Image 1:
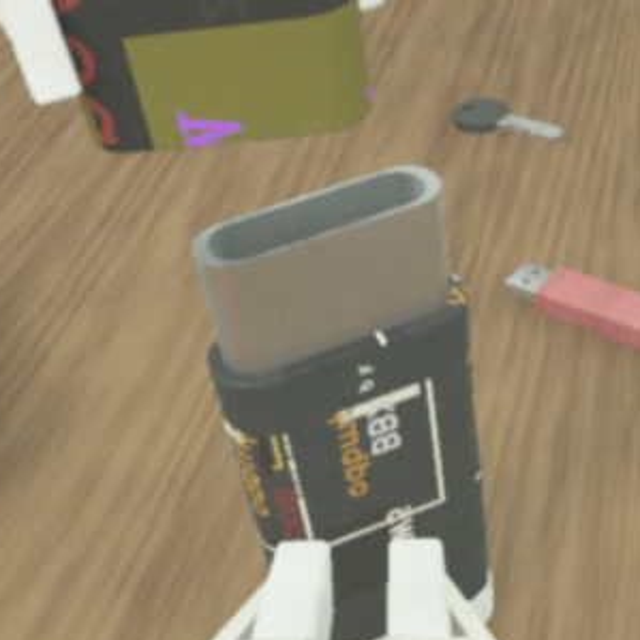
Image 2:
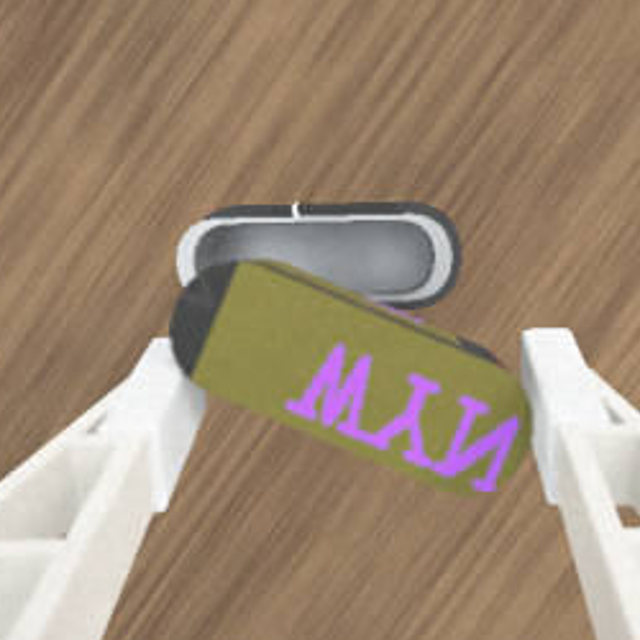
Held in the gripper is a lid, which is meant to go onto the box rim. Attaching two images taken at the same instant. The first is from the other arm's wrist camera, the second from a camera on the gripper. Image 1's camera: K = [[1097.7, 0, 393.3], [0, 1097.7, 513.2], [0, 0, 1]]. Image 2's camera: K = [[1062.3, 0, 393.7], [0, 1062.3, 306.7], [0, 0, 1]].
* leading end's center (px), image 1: (232, 119)
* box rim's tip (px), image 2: (314, 259)
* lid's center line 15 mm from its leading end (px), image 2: (355, 368)
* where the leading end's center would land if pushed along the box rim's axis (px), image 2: (363, 348)
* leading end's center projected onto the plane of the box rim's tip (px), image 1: (248, 190)
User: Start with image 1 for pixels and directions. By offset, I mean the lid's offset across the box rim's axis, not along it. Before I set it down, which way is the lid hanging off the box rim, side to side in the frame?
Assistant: Left
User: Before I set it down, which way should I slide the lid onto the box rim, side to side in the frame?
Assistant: Right
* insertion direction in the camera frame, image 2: [0.01, -0.06, 1.00]
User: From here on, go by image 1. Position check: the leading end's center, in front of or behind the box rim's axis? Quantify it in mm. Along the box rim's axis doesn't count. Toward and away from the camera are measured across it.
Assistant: 11.9 mm behind
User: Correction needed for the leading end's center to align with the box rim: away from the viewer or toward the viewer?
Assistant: toward
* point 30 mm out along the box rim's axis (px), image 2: (294, 262)
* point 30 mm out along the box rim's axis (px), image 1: (283, 30)
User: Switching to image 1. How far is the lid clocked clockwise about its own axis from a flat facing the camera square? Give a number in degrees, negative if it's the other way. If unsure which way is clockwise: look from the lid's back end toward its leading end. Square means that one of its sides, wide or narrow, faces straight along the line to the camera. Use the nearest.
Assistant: 13
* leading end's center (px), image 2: (360, 356)
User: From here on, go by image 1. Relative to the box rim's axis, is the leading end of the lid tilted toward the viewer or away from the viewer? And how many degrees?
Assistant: 0 degrees
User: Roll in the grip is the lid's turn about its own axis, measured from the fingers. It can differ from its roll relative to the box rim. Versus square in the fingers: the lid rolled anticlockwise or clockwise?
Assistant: clockwise
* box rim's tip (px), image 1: (317, 214)
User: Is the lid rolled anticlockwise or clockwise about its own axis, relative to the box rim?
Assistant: clockwise
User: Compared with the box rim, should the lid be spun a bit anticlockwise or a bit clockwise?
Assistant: anticlockwise
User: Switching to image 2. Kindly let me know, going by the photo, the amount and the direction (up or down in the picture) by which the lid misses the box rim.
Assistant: Down, 13.9 mm
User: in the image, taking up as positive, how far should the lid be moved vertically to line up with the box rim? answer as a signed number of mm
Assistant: +13.9 mm
